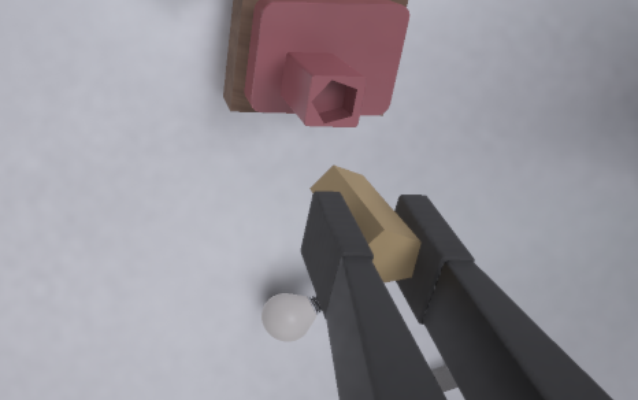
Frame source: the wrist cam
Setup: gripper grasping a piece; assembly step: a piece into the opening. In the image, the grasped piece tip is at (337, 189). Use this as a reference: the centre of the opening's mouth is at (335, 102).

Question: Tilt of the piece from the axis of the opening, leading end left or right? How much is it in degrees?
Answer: 0 deg
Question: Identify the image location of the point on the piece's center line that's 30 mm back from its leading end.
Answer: (374, 240)
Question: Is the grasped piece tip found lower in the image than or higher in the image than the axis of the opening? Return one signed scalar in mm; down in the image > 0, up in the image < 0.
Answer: 8
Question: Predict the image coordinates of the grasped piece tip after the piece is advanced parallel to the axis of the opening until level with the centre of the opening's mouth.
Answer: (287, 121)
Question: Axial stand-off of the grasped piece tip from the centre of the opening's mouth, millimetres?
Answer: 62 mm
